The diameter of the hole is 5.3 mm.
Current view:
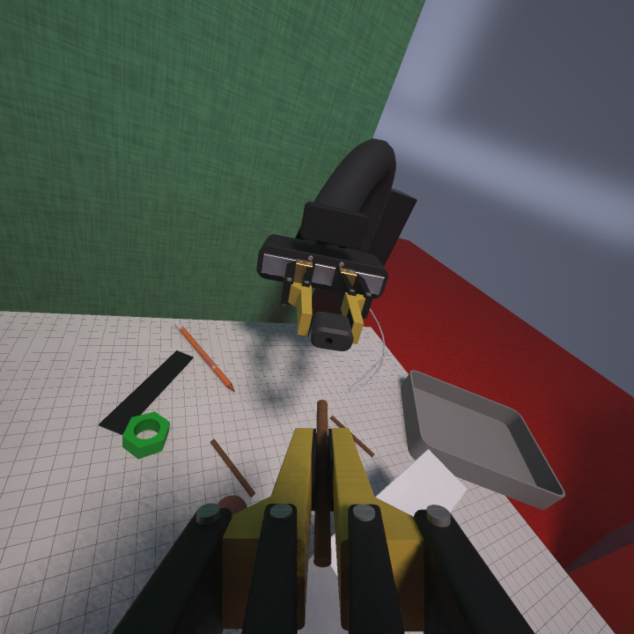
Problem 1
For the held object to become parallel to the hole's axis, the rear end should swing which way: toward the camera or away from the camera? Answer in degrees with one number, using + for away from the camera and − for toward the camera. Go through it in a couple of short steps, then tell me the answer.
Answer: Tip at (322, 403)
50 mm back along its center line: (322, 510)
If it were straight, that would be at (327, 514)
The difference has a component of 4.4 px toward the camera
At about 1.87 px/mm, that's 4.4 / 1.87 = 2.4 mm
Its rear end leans asin(2.4 / 50) = 3° that way, so its tip points away from the camera
Answer: 3
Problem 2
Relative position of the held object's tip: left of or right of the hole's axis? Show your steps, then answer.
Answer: Tip at (322, 403), hole at (328, 341)
Gap along the axis ≈ 58.8 mm
Pushed straight in, it lands at (318, 339)
Its miss has a component of 9.7 px left
Scale that way ≈ 1.53 px/mm
Offset = 9.7 / 1.53 = 6.3 mm
Answer: Left
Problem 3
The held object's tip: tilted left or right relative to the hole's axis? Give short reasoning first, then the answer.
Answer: Tip at (322, 403)
50 mm back along its center line: (322, 510)
If it were straight, that would be at (327, 514)
The difference has a component of 4.9 px left
At about 3.14 px/mm, that's 4.9 / 3.14 = 1.6 mm
Its rear end leans asin(1.6 / 50) = 2° that way, so its tip points right
Answer: Right
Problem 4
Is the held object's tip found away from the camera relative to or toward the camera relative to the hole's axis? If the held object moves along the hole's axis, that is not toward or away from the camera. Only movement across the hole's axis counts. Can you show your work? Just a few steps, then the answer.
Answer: Tip at (322, 403), hole at (328, 341)
Gap along the axis ≈ 58.8 mm
Pushed straight in, it lands at (318, 339)
Its miss has a component of 2.7 px toward the camera
Scale that way ≈ 1.31 px/mm
Offset = 2.7 / 1.31 = 2.1 mm
Answer: Toward
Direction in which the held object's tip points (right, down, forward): [0.01, -0.41, 0.91]
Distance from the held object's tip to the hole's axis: 6.7 mm
